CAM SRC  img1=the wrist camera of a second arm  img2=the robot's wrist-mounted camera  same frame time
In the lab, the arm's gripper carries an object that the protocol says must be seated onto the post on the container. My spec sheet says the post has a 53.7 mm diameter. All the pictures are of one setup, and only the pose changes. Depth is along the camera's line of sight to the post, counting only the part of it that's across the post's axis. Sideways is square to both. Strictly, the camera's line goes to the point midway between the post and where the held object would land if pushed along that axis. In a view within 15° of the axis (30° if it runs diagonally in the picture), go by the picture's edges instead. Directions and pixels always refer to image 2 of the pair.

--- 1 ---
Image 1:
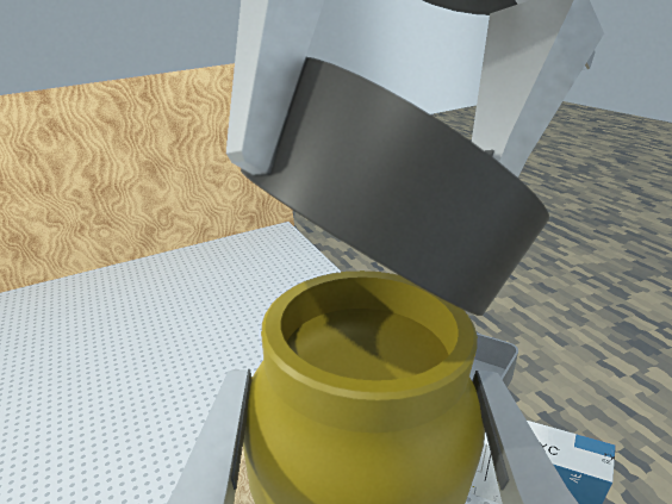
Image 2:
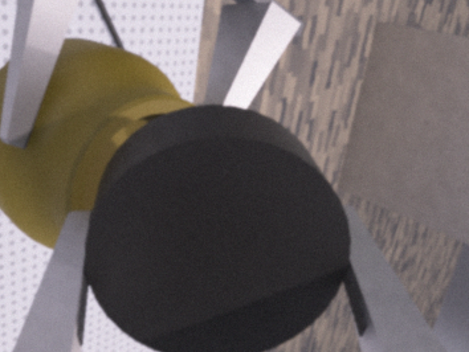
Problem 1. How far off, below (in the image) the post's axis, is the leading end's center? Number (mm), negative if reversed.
-2.0

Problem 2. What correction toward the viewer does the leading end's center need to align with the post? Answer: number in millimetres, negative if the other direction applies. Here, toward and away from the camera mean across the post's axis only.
2.2

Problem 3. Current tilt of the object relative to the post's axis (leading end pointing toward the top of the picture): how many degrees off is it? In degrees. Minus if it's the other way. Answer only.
22.3
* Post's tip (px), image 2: (153, 187)

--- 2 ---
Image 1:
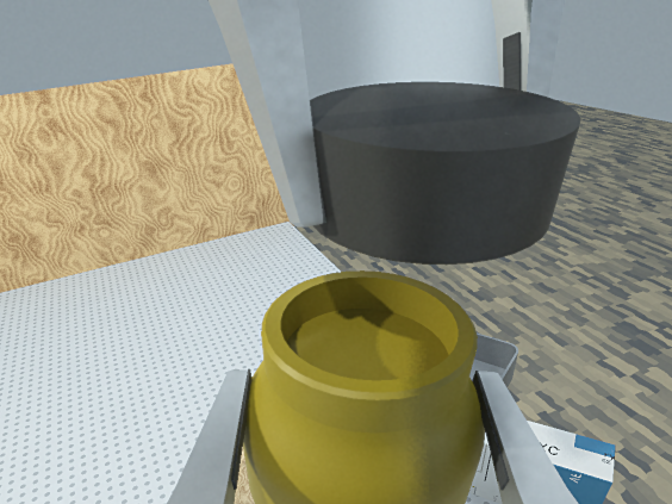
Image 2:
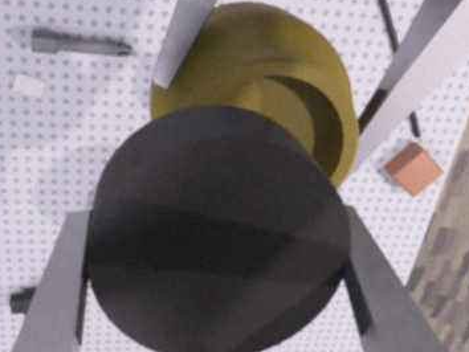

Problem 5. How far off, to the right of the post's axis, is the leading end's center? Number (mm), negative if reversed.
-21.9

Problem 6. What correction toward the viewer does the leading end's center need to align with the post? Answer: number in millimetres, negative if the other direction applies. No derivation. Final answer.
0.8

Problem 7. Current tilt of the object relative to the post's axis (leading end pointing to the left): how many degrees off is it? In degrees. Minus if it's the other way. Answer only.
2.0
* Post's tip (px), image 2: (269, 149)

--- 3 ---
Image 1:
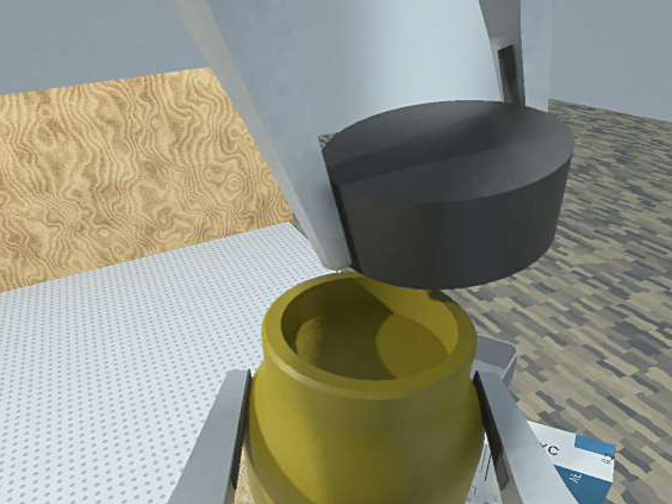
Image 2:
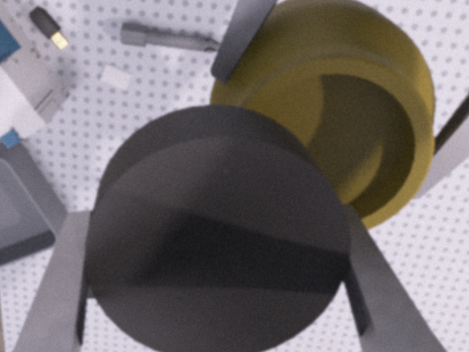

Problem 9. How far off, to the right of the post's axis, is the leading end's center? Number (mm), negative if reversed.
-30.8

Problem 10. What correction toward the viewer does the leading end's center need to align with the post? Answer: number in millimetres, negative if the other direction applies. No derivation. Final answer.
9.7

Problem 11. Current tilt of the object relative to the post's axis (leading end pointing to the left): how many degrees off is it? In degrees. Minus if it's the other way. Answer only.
10.4
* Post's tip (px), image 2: (327, 155)
